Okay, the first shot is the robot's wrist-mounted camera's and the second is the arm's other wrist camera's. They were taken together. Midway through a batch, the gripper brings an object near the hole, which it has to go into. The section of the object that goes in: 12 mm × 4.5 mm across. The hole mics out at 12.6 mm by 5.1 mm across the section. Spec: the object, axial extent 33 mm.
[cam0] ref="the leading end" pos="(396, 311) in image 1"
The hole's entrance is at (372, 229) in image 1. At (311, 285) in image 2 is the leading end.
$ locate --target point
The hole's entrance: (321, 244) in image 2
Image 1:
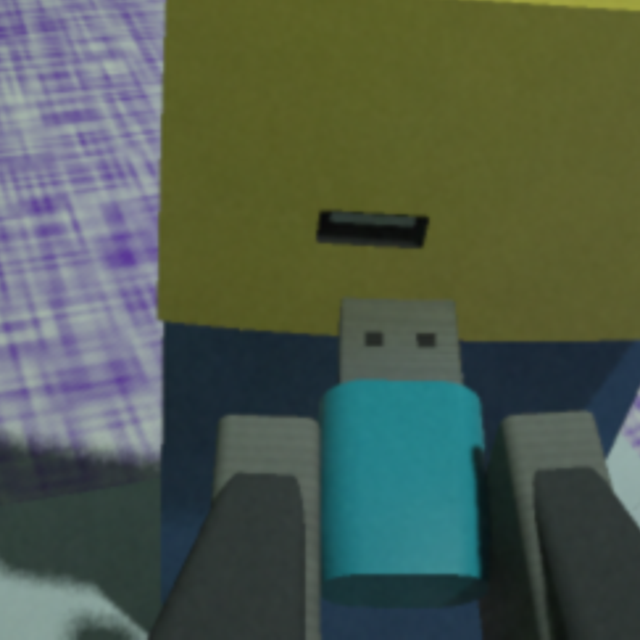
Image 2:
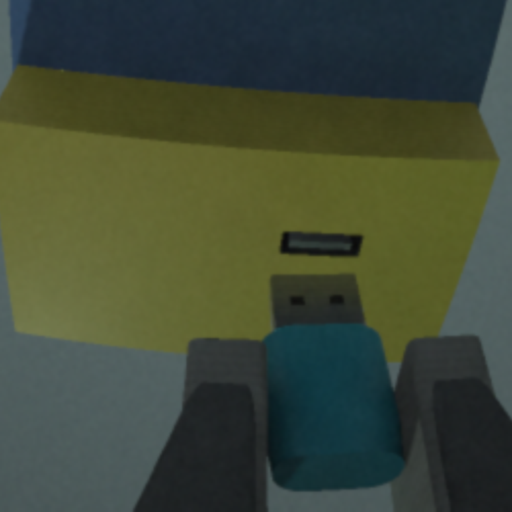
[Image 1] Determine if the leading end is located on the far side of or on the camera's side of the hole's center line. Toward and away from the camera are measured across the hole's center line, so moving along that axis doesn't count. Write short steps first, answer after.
Image 1: leading end at (396, 311), hole at (372, 229)
Image 2: leading end at (311, 285), hole at (321, 244)
Let g be the gap along the axis, d the offset away from image 1's camera, and s the offset to the right in image 1
s ≈ 1.8 mm
In image 1 it looks 9.1 mm out along the axis: 0.65 g + 0.76 d - 0.01 s = 9.1
In image 2 it looks 5.7 mm out along the axis: 0.7 g - 0.71 d = 5.7
Solving: g = 10.9 mm, d = 2.7 mm
Answer: Far side
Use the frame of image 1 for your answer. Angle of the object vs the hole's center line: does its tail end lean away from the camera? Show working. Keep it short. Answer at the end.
Leading end at (396, 311)
30 mm back along its center line: (403, 563)
If it were straight, that would be at (418, 548)
The difference has a component of 14.6 px away from the camera
At about 5.56 px/mm, that's 14.6 / 5.56 = 2.6 mm
Its tail end leans asin(2.6 / 30) = 5° that way, so its leading end points towards the camera
Answer: Yes
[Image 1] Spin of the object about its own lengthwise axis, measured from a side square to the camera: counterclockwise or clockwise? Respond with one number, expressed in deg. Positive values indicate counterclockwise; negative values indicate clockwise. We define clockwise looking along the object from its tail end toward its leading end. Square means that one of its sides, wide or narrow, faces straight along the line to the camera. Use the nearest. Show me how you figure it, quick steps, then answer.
Across its leading end, its midline runs from (340, 309) to (452, 312)
Square to the camera, that would run from (340, 313) to (453, 308)
So it's rolled about 7° clockwise
Answer: -7
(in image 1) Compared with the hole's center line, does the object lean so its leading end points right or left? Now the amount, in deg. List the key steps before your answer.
Leading end at (396, 311)
30 mm back along its center line: (403, 563)
If it were straight, that would be at (418, 548)
The difference has a component of 16.7 px left
At about 11.78 px/mm, that's 16.7 / 11.78 = 1.4 mm
Its tail end leans asin(1.4 / 30) = 3° that way, so its leading end points right
Answer: Right, 3°
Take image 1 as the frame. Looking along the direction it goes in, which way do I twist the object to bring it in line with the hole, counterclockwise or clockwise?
Twist it 3° clockwise.
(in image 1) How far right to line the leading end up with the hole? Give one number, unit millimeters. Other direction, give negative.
-1.8
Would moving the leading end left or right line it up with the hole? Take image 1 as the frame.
Left
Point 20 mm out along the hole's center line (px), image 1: (382, 359)
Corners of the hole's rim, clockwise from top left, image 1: (319, 209), (430, 215), (423, 249), (314, 242)
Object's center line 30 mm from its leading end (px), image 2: (335, 453)
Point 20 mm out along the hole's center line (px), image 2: (330, 344)
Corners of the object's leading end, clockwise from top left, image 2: (269, 273), (355, 272), (352, 295), (268, 296)
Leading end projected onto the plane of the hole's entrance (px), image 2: (308, 233)
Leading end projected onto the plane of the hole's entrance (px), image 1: (390, 245)
